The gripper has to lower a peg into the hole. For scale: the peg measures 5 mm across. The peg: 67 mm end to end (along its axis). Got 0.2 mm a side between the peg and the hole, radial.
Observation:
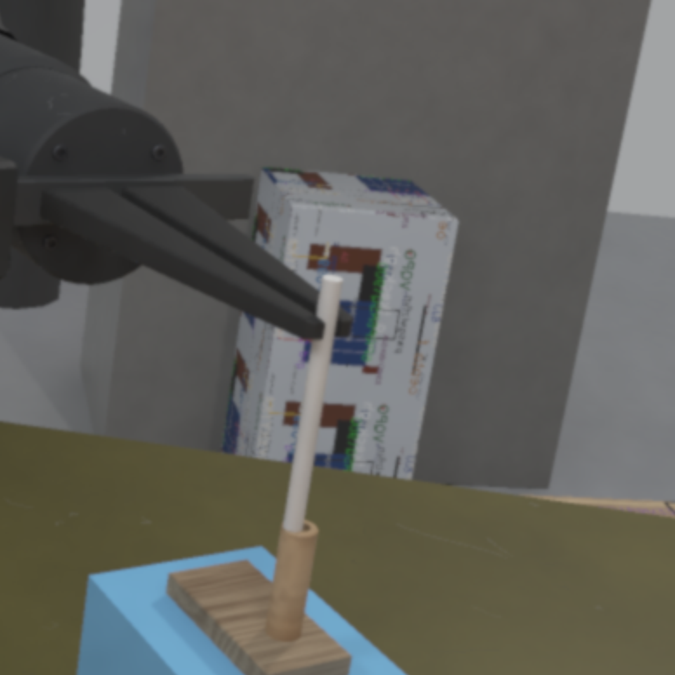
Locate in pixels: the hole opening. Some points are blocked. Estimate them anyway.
(300, 526)
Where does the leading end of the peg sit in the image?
(292, 527)
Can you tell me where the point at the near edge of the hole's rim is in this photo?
(299, 531)
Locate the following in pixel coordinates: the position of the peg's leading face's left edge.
(283, 525)
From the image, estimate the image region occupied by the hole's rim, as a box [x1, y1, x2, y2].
[289, 521, 310, 531]
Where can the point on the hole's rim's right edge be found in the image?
(310, 528)
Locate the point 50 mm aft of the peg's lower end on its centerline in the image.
(322, 342)
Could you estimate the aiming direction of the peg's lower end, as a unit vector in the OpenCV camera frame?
[-0.14, 0.96, 0.26]
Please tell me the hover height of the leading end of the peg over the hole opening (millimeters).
0.2 mm
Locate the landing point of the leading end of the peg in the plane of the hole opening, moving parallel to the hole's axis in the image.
(292, 527)
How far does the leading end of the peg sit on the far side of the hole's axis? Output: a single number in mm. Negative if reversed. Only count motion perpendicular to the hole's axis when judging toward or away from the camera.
-1.4
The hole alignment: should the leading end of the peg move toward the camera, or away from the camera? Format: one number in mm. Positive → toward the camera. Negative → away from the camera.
-1.4
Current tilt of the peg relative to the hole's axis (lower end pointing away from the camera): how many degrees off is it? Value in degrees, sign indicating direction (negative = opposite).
0.0
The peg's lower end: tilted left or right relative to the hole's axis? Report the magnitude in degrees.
0.0°
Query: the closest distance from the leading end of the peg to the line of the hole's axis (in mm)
2.3 mm
